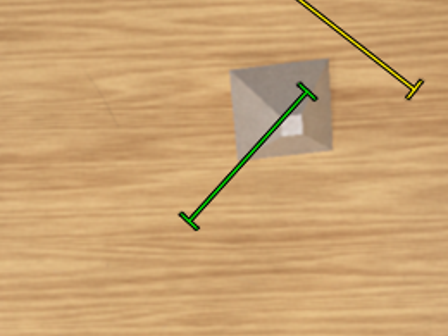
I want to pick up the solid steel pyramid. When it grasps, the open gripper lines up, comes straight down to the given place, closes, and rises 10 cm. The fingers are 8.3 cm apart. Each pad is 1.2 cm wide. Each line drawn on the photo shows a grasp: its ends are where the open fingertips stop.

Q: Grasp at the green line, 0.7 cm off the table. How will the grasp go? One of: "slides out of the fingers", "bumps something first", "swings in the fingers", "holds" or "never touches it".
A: bumps something first
